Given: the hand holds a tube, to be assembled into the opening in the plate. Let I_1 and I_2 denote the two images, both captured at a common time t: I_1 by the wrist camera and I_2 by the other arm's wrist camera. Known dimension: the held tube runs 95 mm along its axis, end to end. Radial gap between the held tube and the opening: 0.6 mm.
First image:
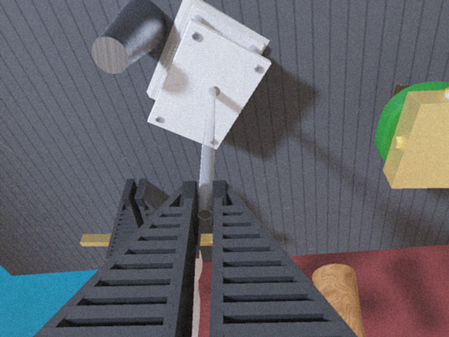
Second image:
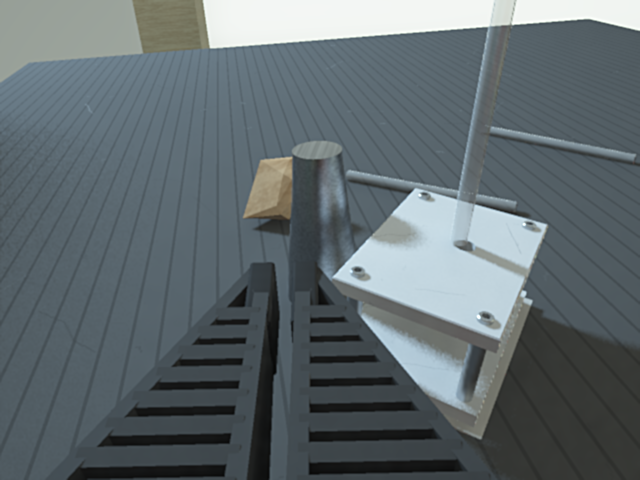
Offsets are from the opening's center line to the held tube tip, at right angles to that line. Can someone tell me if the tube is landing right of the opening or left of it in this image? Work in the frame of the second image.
It's landing left of it.
